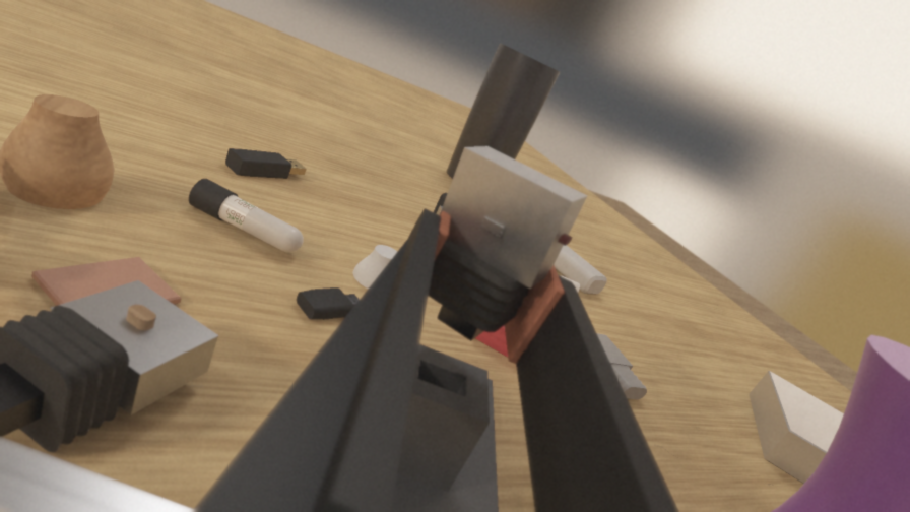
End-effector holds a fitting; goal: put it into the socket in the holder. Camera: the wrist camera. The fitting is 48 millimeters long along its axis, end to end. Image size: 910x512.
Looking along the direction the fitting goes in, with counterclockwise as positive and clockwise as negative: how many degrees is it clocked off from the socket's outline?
-28.4°

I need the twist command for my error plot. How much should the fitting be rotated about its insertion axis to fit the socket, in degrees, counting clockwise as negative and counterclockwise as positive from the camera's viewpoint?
28.4°

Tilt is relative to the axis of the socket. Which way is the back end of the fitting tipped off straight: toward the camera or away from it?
The back end is tipped toward the camera.

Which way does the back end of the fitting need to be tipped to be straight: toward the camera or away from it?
The back end needs to be tipped away from the camera.

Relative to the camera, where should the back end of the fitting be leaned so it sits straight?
Away from the camera

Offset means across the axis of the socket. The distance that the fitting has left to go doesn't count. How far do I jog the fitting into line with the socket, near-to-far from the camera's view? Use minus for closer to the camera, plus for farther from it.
-11.8 mm

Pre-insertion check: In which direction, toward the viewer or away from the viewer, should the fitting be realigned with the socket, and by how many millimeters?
Toward the viewer, 11.8 mm

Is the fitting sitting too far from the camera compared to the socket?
Yes

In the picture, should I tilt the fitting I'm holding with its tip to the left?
Yes

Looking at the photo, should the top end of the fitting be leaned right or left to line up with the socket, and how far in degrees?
Right, 3.6°

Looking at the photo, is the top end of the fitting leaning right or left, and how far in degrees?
Left, 3.6°

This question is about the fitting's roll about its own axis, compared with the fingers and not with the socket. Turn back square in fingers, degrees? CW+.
-28.3°

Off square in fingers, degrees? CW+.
+28.3°
